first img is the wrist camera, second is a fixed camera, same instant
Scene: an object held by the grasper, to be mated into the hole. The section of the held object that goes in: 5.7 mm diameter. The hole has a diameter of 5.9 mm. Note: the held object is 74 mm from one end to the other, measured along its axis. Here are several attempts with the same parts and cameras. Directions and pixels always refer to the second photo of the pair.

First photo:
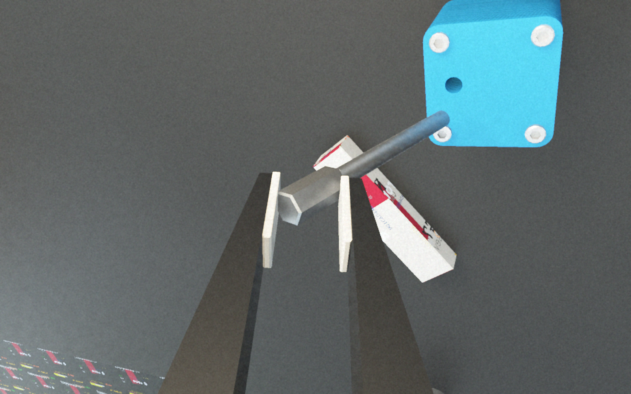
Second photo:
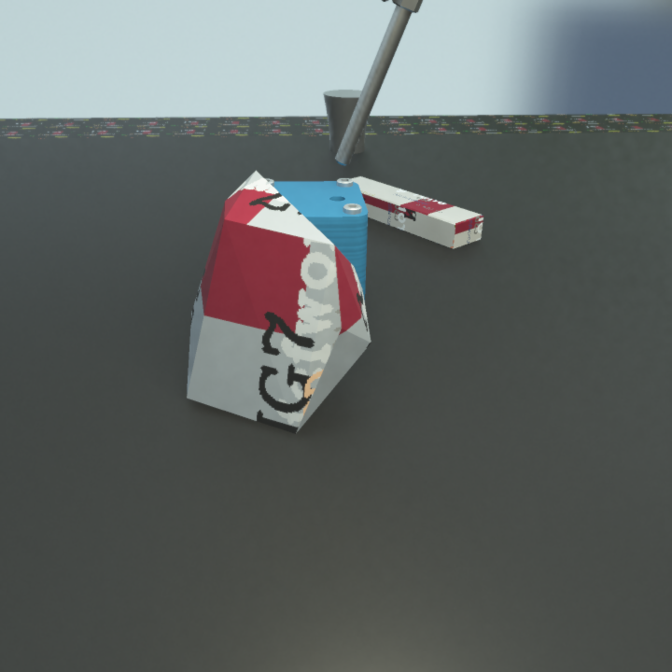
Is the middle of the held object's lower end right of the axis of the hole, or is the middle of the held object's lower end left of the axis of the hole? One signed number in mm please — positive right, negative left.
1.3

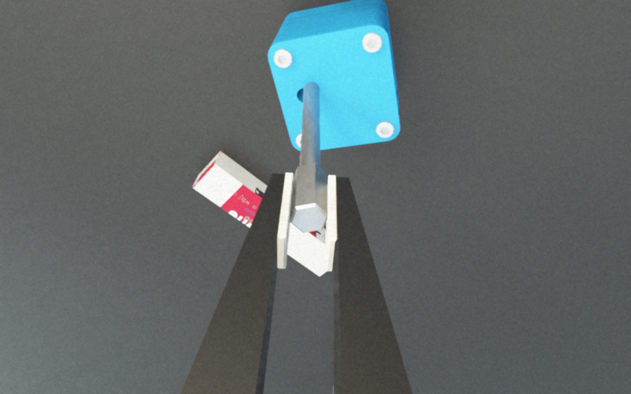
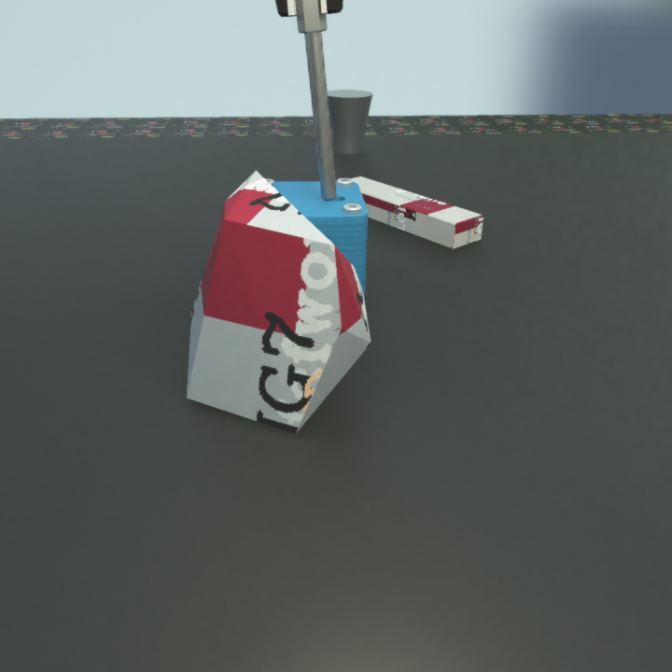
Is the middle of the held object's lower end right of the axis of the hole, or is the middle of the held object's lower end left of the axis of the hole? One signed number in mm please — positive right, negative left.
-3.0

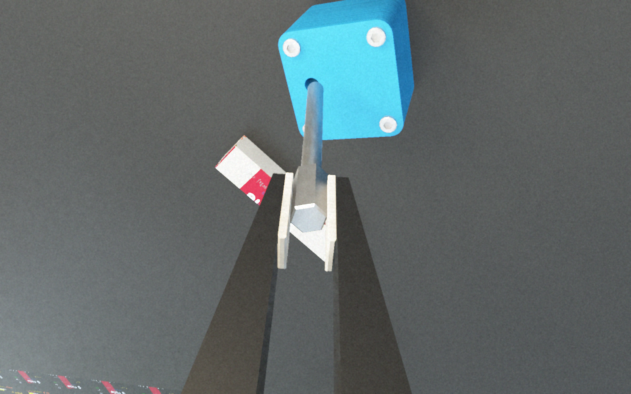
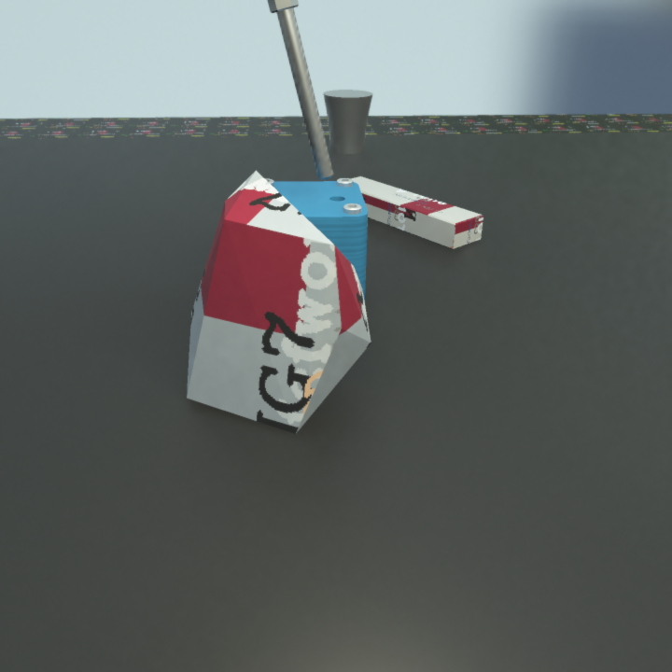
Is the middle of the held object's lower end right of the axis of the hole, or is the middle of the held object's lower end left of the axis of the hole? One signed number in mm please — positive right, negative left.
-4.1

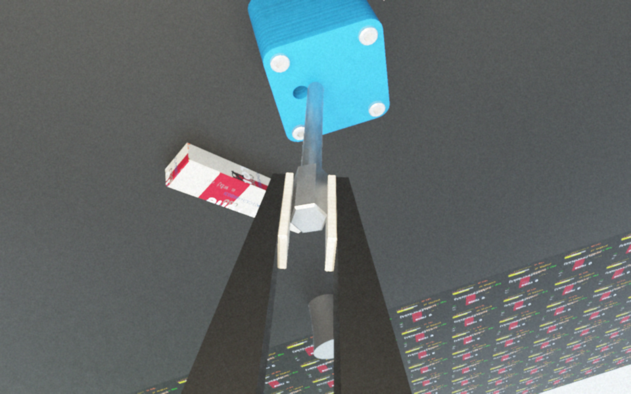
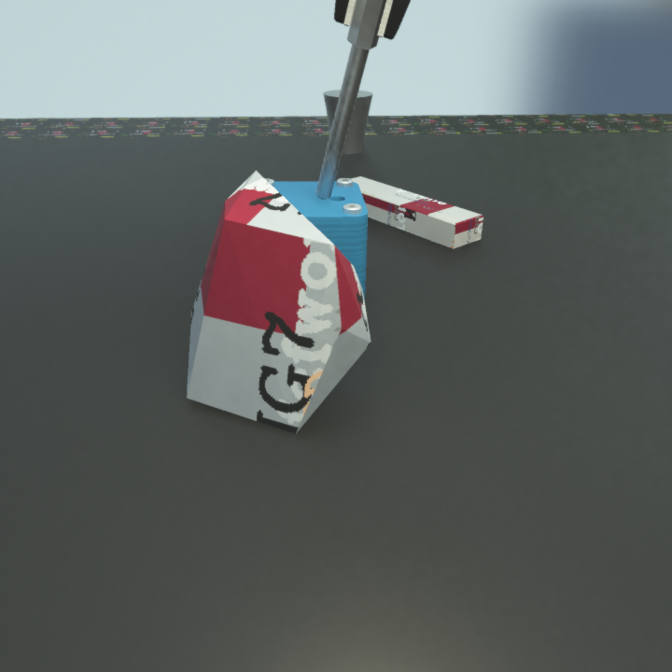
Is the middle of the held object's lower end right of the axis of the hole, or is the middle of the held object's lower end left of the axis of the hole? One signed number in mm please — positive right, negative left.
-5.5

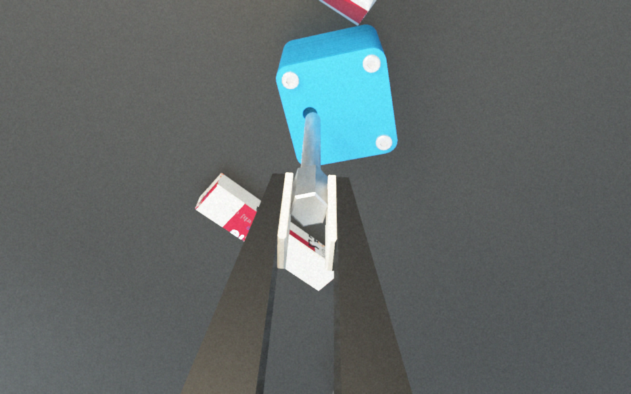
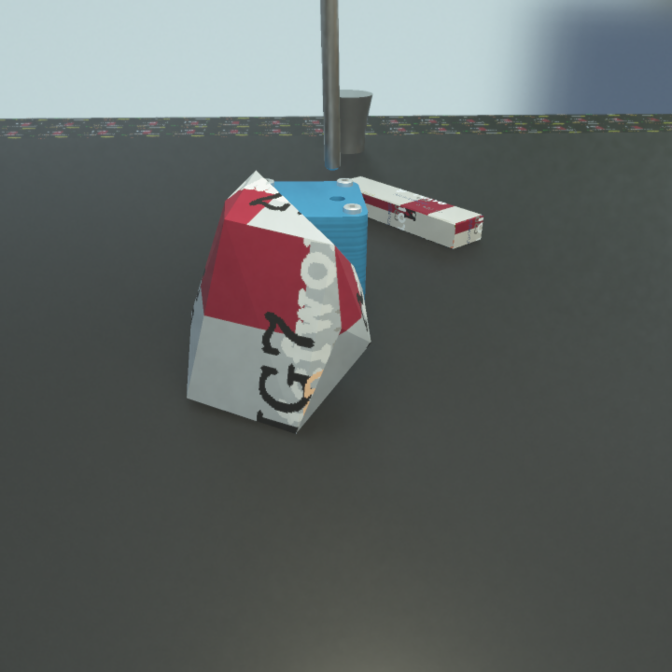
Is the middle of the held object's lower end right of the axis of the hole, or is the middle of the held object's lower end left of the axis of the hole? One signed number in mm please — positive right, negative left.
-1.8
